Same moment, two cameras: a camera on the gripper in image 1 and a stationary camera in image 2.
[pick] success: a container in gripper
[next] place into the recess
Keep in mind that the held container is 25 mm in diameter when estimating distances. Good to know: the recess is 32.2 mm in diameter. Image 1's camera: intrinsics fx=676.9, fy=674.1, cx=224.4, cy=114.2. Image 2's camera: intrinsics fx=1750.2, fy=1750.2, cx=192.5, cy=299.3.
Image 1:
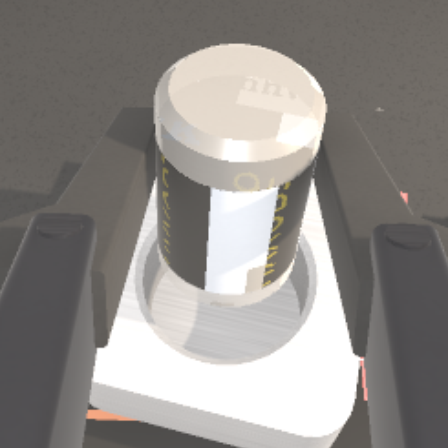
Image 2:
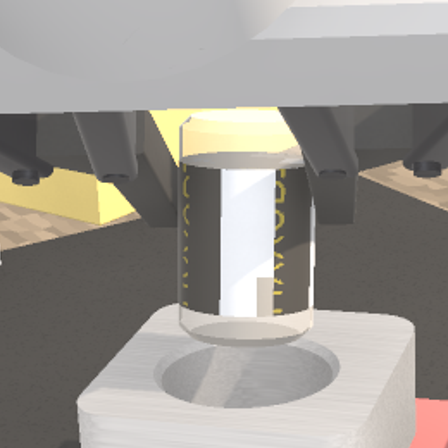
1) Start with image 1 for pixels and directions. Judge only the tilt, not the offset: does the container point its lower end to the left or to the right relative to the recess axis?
Left

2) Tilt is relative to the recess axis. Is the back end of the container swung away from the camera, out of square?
Yes

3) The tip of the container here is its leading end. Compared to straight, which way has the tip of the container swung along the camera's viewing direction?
Toward the camera

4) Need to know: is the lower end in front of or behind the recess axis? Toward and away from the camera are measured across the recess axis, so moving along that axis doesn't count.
Behind

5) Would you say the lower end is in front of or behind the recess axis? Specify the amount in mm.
1.0 mm behind

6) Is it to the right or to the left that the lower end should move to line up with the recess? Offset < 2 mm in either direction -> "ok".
ok
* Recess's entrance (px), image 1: (225, 272)
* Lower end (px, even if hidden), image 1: (226, 252)
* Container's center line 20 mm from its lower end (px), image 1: (232, 182)
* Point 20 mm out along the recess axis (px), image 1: (226, 223)
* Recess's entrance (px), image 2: (246, 368)
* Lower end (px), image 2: (245, 333)
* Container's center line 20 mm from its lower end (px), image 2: (246, 228)
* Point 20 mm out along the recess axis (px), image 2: (241, 268)
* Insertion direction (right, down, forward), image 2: [0.06, 0.93, 0.36]
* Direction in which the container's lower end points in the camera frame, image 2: [-0.01, 0.98, 0.21]
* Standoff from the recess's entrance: 6.6 mm
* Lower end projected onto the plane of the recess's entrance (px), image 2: (246, 366)
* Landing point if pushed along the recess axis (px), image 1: (226, 267)

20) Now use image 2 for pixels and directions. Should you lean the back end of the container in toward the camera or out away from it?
toward

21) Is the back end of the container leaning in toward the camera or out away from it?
away

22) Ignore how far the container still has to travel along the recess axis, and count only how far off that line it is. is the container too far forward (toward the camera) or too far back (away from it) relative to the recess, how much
too far back, 1.0 mm
